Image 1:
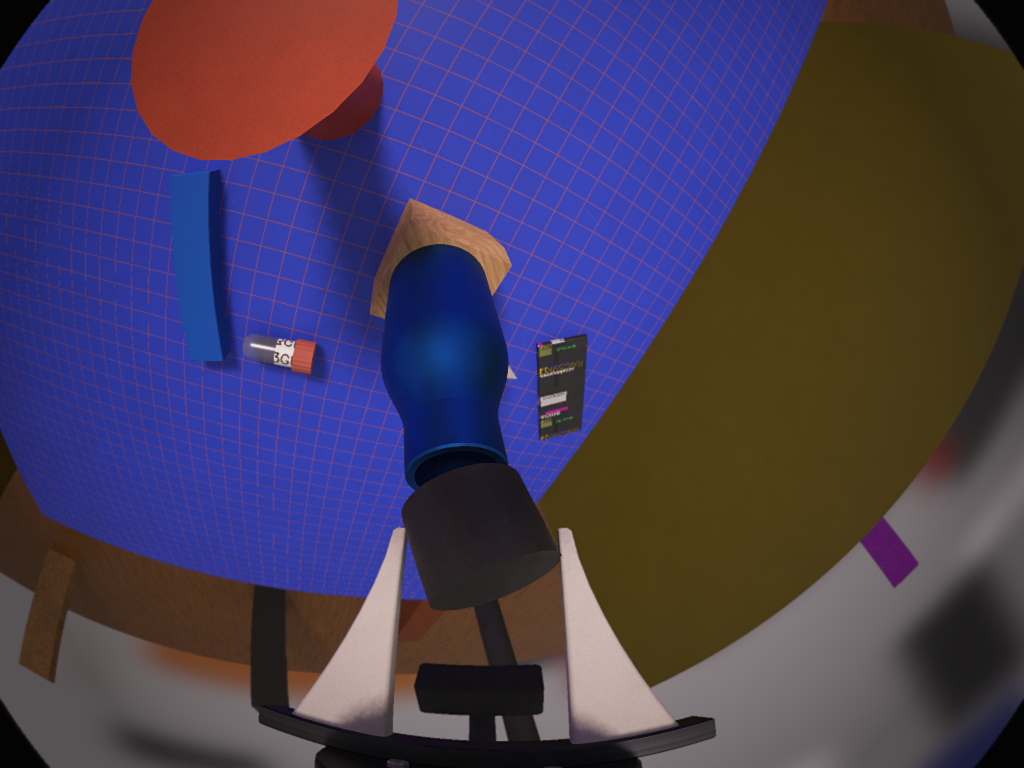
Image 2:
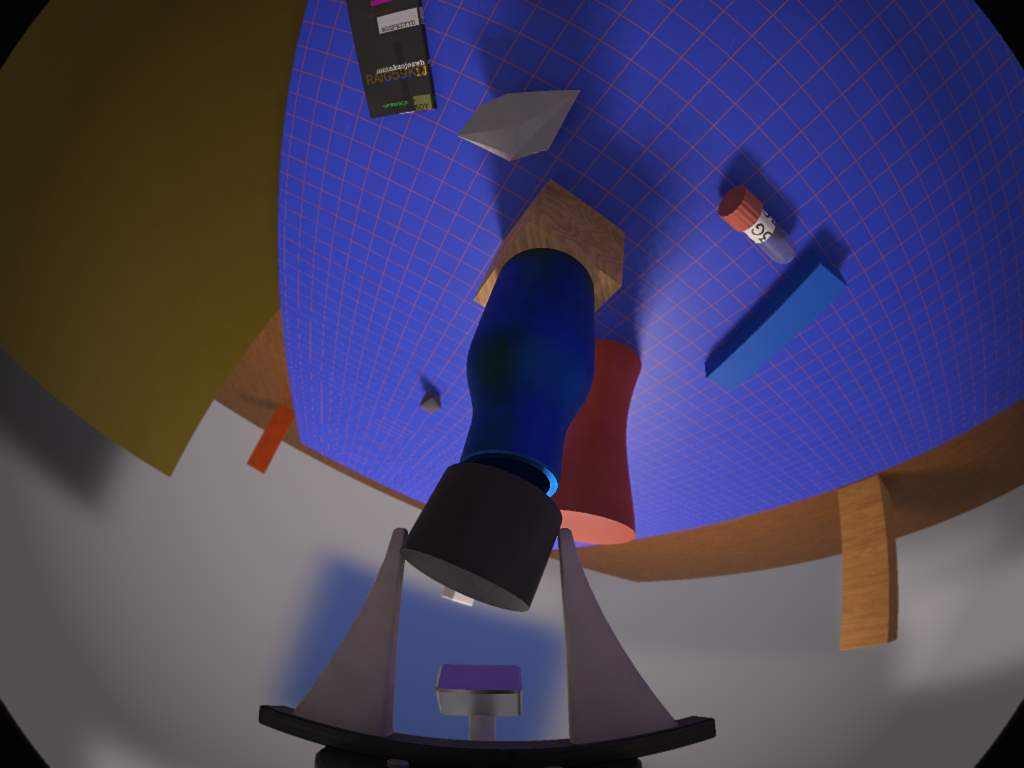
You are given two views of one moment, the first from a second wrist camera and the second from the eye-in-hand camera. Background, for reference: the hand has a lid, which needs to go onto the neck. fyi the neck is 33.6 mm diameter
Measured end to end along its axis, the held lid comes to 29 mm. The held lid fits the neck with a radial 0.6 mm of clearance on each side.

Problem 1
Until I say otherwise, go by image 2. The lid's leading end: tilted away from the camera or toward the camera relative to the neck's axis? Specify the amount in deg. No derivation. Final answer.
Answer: 1° toward
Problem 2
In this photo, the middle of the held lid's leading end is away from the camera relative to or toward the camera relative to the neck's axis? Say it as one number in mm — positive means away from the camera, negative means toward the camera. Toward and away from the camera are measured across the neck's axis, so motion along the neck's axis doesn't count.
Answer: -2
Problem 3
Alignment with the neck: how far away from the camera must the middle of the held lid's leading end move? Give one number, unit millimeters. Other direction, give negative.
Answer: +2
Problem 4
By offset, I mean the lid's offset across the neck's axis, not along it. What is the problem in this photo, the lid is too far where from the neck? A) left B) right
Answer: A
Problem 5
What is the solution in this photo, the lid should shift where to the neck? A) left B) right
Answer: B
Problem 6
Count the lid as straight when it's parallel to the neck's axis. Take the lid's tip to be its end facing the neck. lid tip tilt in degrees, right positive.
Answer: 12
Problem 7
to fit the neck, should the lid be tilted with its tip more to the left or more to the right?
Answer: left
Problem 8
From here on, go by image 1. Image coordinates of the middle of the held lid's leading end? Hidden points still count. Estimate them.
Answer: (462, 501)
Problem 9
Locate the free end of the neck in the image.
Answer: (457, 475)
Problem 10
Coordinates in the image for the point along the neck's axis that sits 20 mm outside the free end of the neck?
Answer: (465, 533)
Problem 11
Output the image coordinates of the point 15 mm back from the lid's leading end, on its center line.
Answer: (479, 542)
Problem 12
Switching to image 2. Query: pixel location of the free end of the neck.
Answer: (507, 481)
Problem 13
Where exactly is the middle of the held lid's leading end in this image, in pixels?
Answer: (501, 500)
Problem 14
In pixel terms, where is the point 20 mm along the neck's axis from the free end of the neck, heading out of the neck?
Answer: (496, 537)
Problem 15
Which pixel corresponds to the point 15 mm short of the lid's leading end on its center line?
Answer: (482, 542)
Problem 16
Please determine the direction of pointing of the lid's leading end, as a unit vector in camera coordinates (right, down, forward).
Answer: [0.37, -0.67, 0.65]
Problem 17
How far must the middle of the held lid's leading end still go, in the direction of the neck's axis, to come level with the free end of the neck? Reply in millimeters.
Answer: 8 mm
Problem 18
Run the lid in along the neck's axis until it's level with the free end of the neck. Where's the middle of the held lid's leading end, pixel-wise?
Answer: (506, 477)
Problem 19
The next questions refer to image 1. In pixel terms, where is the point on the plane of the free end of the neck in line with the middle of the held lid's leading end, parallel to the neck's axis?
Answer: (459, 478)
